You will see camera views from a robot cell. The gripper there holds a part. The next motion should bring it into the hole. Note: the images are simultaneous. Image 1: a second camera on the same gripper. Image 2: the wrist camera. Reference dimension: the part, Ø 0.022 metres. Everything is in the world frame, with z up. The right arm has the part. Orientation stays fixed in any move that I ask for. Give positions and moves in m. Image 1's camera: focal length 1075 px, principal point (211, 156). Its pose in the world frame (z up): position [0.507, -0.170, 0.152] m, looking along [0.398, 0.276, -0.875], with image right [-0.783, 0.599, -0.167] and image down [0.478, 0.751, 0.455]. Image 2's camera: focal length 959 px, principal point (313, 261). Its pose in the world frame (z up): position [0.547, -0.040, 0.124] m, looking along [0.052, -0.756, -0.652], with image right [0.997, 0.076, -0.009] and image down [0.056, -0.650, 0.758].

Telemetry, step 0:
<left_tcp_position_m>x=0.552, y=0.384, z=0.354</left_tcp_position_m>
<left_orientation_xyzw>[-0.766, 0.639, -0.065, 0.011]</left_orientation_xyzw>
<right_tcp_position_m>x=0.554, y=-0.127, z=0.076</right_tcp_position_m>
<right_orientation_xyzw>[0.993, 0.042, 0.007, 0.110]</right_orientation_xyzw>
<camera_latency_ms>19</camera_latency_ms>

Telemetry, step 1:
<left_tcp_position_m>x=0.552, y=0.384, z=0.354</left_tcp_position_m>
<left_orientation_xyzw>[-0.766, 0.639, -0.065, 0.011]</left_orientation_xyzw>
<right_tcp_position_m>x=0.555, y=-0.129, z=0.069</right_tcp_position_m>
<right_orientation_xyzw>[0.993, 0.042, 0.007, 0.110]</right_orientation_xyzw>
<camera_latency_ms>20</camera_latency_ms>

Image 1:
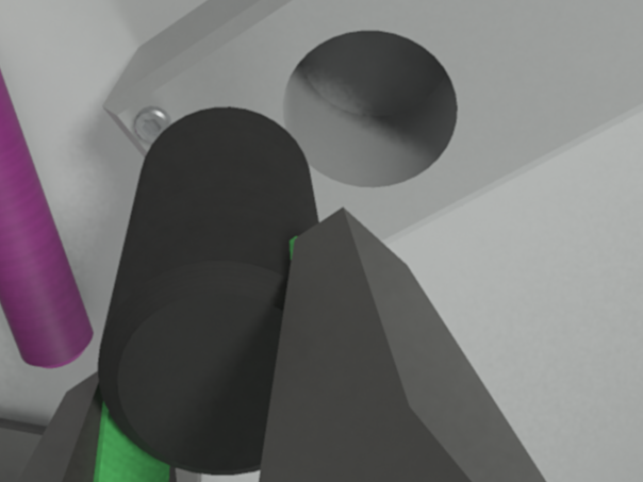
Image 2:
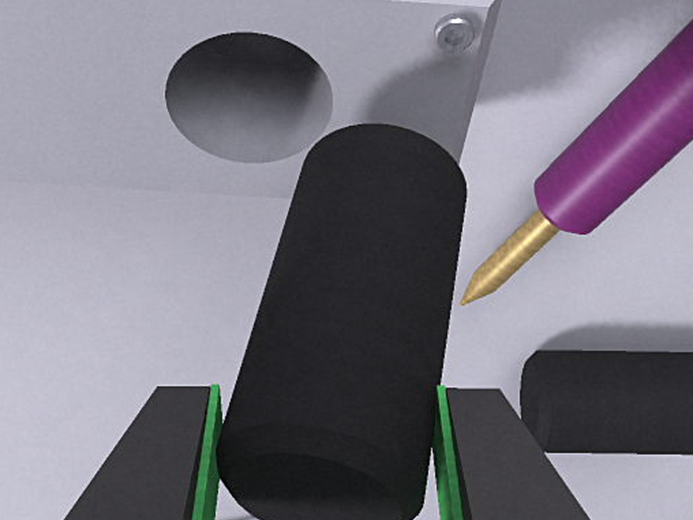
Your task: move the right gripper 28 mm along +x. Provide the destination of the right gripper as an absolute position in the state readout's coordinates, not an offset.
x=0.583, y=-0.129, z=0.069
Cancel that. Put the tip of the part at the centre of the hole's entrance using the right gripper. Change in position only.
x=-0.019, y=0.004, z=-0.008
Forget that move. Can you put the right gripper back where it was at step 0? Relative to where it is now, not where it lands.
x=-0.001, y=0.002, z=0.007
